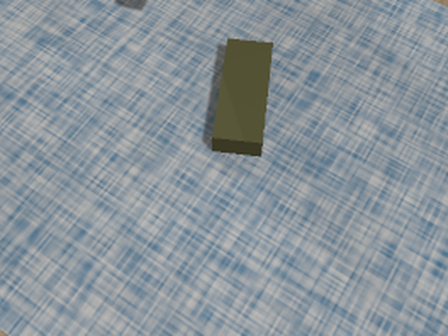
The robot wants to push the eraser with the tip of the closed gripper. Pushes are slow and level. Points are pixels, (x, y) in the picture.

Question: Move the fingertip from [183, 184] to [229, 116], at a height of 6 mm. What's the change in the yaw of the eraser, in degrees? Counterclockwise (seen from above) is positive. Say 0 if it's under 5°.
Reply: 0
